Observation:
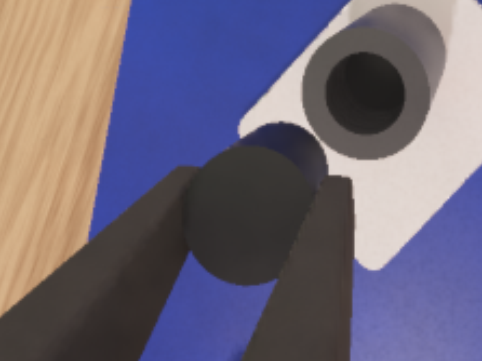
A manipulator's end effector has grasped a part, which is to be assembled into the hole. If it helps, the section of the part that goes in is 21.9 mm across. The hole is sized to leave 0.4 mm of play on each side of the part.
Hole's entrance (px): (364, 93)
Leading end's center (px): (280, 171)
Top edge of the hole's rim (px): (364, 52)
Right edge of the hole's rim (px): (405, 95)
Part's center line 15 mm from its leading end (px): (262, 196)
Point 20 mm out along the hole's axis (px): (348, 114)
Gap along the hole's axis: 45.2 mm
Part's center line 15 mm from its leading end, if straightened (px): (253, 201)
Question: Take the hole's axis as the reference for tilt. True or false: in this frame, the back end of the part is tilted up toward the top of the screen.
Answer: True
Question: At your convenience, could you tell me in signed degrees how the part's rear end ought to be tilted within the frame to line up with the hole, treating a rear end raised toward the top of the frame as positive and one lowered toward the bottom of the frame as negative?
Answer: -4°
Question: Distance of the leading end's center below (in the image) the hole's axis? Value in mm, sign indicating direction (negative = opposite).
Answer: 5.1
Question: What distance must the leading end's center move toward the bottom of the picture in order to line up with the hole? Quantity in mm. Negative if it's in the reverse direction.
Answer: -5.1
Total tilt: 7°
